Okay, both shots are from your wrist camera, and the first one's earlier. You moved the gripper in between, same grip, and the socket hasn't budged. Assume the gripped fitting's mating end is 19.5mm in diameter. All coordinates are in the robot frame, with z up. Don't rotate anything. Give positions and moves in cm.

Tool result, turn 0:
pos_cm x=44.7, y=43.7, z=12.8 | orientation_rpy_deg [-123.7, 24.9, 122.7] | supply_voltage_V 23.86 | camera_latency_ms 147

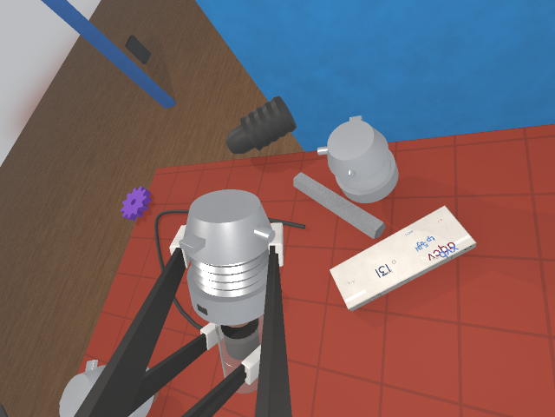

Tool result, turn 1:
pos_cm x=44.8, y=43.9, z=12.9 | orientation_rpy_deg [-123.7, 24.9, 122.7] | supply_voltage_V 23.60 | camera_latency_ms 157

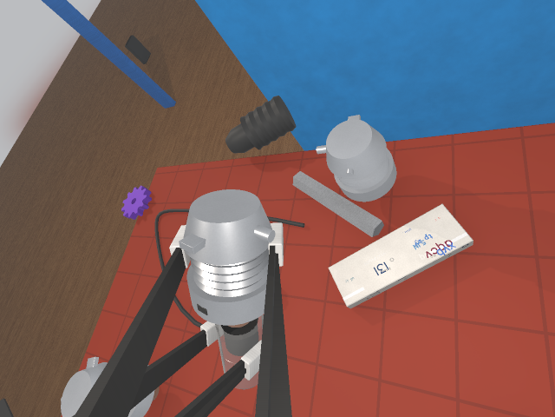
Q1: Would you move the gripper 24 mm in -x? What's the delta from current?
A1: x=-2.4, y=0.0, z=0.0

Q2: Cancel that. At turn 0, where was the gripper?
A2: x=44.7, y=43.7, z=12.8
